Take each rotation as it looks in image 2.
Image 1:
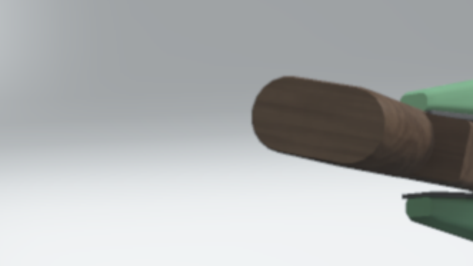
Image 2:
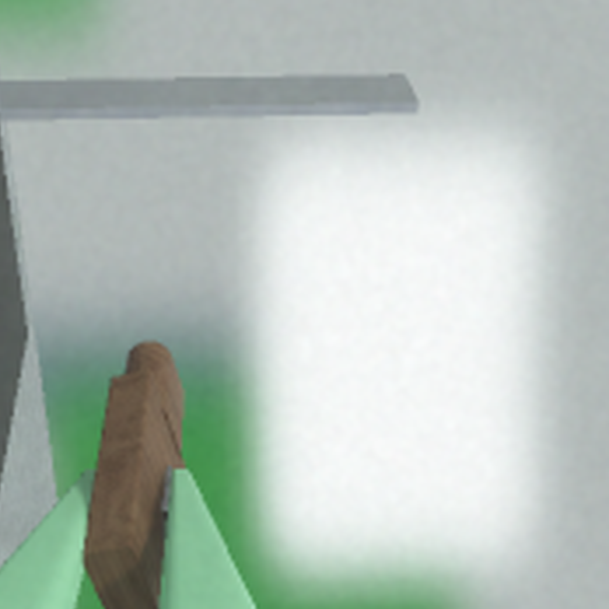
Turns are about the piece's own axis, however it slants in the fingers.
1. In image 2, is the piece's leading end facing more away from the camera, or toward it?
Away
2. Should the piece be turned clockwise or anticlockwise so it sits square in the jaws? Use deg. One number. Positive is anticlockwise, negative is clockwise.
-15
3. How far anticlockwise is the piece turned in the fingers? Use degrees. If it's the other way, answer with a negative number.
15
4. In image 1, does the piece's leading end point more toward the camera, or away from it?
Toward
